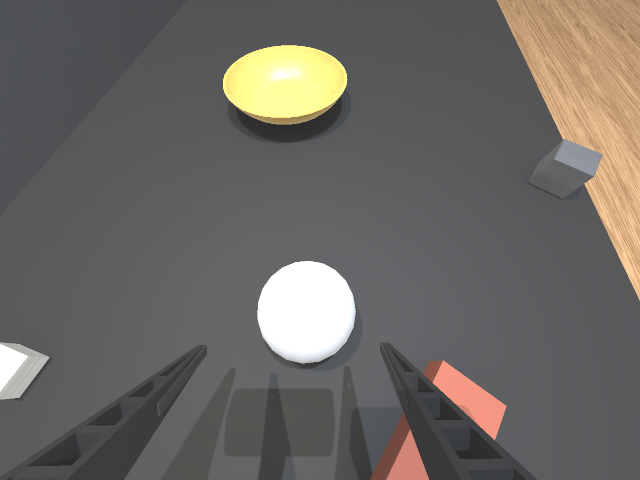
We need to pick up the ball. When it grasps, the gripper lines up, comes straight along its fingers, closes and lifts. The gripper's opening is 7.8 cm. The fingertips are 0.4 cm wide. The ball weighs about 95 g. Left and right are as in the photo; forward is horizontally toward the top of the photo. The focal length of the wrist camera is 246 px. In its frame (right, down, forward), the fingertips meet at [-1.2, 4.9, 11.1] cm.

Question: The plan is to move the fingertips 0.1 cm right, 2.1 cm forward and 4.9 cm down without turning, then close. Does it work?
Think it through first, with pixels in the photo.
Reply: Open fingertips: [244, 321] and [361, 319]
Their height above the table: 3.8 cm
Way in: clear.
The fingers overlap it by 2.5 cm from their tips.
Width at the pads: 6.3 cm
Once gripped, the pads press on it about 15° from head-on.
Weight: about 95 g
Center of mass: [306, 309]
The pads can hold that.
Answer: Yes.

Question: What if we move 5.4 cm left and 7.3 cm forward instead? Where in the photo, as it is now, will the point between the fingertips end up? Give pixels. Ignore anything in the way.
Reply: [207, 213]

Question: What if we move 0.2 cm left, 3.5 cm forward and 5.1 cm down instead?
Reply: [300, 299]

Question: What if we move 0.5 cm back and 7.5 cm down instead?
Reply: [303, 363]

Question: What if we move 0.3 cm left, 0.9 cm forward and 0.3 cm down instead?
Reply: [289, 327]
